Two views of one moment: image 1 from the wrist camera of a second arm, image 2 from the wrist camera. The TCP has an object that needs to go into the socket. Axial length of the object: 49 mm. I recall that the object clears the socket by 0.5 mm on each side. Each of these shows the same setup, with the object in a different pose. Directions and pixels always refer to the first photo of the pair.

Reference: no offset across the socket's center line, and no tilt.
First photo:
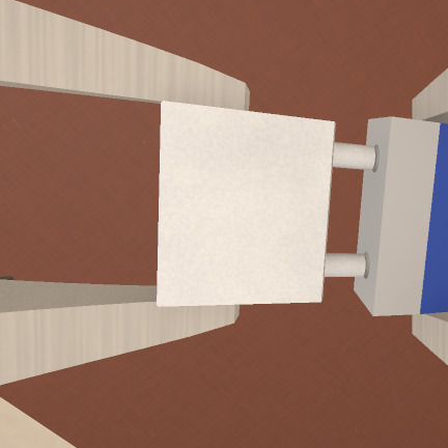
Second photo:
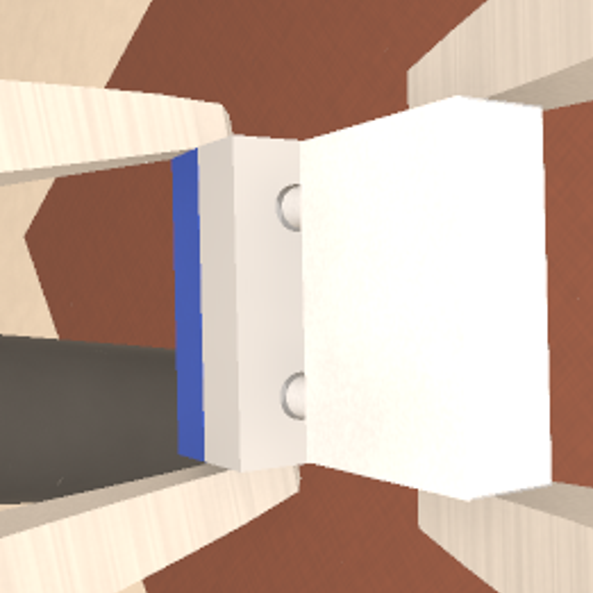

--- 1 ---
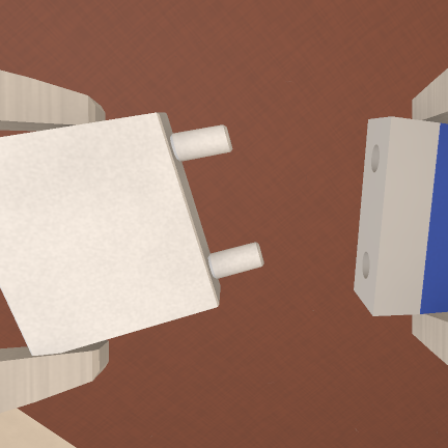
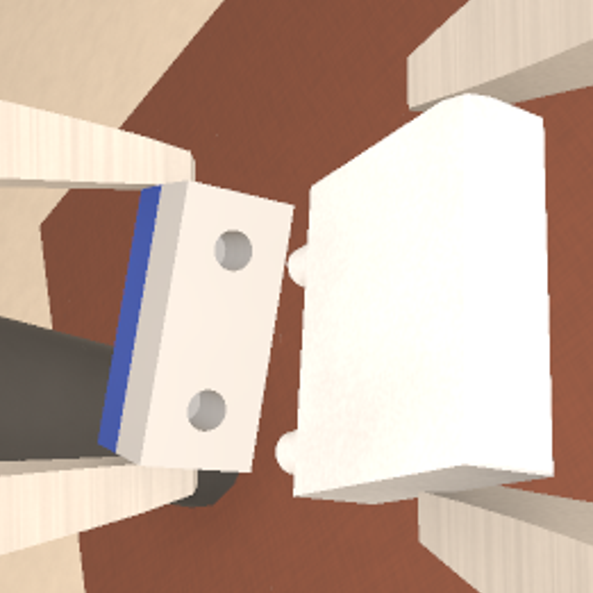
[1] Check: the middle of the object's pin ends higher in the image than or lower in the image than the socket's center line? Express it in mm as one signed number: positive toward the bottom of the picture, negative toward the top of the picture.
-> -2.1

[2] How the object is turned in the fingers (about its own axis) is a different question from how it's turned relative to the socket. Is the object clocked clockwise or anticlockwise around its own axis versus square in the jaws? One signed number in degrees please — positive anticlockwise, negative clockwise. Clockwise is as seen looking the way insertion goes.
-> -13

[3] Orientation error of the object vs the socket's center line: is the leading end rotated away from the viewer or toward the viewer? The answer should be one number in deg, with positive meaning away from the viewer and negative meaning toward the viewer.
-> -2

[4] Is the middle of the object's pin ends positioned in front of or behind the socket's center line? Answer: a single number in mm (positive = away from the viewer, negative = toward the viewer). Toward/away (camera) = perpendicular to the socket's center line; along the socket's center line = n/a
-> -0.9
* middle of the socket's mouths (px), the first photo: (370, 212)
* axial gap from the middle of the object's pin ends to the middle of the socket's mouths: 31.5 mm
